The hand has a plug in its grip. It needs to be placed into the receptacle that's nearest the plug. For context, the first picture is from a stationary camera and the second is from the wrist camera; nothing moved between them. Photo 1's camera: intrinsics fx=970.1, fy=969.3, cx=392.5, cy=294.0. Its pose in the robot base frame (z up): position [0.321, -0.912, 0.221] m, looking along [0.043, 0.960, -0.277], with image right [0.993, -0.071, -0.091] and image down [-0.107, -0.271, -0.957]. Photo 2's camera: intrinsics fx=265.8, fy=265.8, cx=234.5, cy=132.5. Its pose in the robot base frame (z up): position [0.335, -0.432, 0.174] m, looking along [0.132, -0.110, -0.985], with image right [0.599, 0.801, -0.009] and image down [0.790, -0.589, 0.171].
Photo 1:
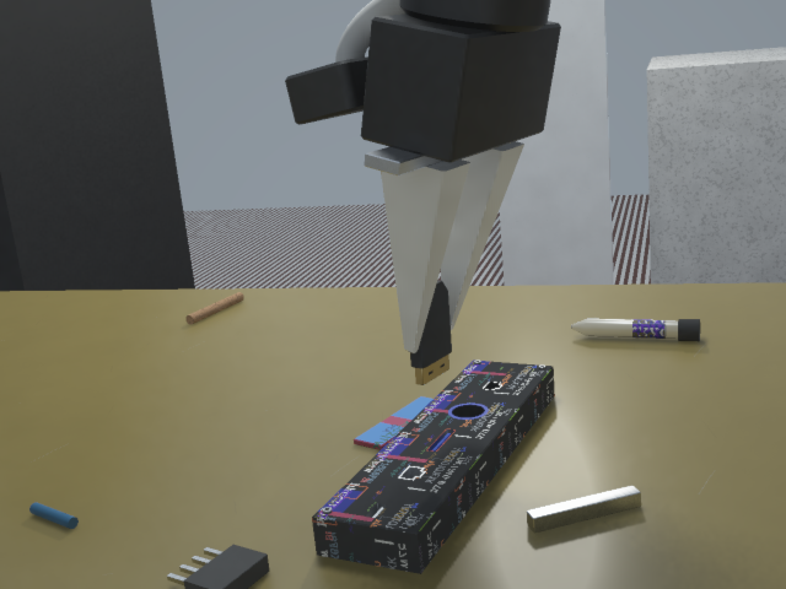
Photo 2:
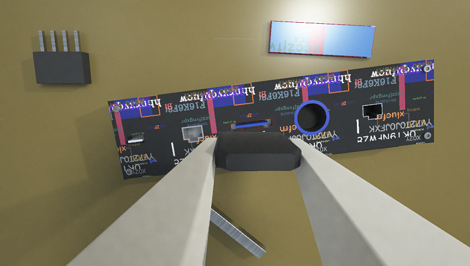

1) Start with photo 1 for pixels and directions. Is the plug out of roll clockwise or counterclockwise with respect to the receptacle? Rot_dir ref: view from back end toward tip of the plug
clockwise
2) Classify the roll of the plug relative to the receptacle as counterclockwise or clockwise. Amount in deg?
clockwise, 8 degrees
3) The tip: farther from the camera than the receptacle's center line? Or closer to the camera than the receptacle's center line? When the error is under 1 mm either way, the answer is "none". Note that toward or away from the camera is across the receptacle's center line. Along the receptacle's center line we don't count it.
closer
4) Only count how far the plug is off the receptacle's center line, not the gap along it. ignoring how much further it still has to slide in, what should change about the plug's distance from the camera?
make it farther
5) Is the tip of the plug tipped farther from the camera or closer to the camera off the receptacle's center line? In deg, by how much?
closer, 2 degrees
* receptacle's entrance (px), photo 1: (441, 440)
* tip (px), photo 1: (433, 376)
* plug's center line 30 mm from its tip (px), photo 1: (429, 321)
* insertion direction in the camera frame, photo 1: [0.09, 0.96, 0.28]
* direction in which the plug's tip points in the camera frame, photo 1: [0.08, 0.97, 0.24]
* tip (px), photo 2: (248, 136)
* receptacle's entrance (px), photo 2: (251, 125)
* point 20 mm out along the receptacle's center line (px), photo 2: (253, 130)
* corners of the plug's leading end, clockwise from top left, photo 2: (222, 131), (275, 131), (274, 141), (222, 141)
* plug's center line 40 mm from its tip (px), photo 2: (257, 155)
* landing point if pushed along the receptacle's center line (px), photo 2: (246, 125)
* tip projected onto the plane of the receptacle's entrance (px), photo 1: (438, 442)
